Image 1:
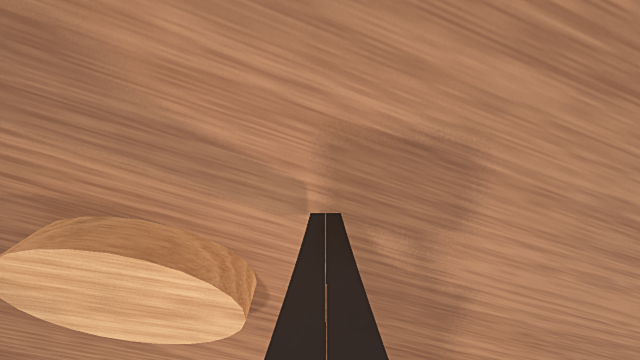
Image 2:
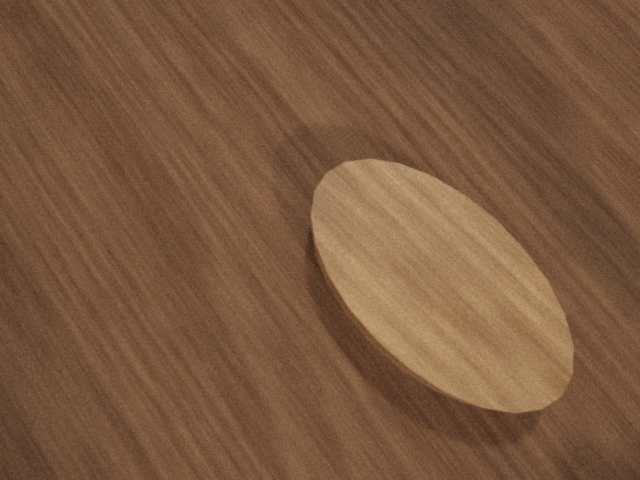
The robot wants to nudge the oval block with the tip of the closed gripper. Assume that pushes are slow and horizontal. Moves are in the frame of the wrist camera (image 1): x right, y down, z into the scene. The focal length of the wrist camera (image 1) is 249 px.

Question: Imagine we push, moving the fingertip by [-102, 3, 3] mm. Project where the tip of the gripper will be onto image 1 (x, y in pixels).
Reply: [61, 233]

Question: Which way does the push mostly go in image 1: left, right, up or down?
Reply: left

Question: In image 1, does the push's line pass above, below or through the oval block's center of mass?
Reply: Above it

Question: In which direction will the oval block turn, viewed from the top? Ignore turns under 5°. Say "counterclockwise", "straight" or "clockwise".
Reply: counterclockwise
